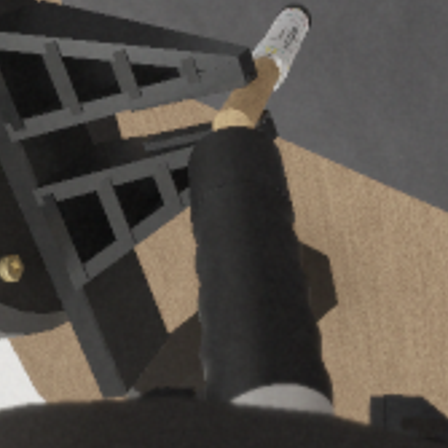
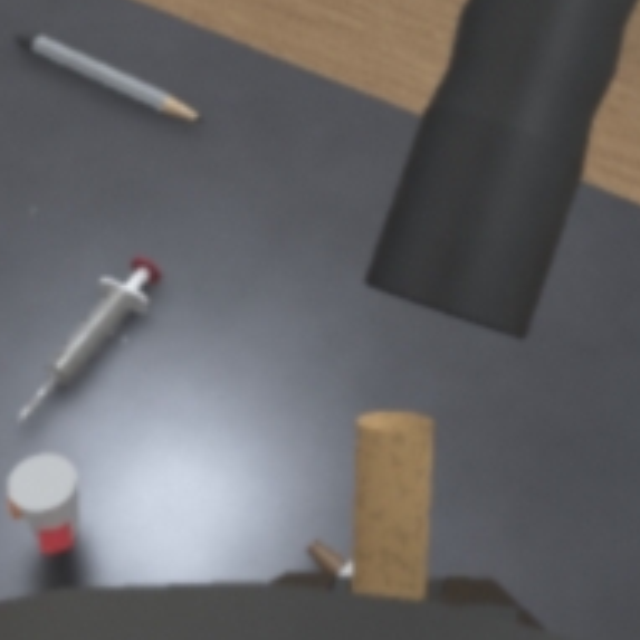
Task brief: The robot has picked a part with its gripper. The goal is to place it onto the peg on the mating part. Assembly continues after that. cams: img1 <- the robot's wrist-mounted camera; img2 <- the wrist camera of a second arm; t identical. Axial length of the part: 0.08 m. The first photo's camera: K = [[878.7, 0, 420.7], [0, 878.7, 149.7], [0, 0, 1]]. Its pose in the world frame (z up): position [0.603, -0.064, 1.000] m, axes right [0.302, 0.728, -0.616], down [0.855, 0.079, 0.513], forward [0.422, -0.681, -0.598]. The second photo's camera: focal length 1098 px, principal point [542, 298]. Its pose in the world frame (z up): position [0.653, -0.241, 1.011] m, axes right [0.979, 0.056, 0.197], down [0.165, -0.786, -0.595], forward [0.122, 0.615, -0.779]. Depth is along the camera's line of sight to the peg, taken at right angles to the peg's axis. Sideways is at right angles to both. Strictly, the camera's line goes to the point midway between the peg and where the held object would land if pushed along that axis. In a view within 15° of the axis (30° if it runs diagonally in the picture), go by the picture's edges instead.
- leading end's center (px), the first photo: [235, 164]
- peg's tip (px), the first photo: [232, 127]
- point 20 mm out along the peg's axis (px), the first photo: [210, 165]
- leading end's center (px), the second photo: [444, 312]
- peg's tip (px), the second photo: [395, 421]
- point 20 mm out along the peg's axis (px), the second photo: [404, 192]
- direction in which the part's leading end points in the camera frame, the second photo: [-0.33, 0.94, -0.03]
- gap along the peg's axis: 10 mm
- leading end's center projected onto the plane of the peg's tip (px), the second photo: [439, 420]
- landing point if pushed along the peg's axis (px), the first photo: [244, 146]
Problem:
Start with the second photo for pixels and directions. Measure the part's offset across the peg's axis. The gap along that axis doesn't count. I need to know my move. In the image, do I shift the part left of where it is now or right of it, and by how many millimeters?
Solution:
Left of it, 4 mm
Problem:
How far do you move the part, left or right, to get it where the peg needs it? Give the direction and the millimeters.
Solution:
4 mm left
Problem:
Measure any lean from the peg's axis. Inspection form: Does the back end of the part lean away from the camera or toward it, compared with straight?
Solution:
The back end leans 7.7° away from the camera.
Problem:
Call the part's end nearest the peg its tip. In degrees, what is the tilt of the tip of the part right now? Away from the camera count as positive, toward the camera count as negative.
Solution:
-7.7°
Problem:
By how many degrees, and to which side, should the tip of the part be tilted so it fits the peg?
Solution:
16.9° to the right
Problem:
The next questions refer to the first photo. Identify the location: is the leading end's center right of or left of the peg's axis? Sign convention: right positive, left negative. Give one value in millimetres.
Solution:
+3
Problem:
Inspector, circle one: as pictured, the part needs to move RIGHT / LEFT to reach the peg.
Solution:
Left
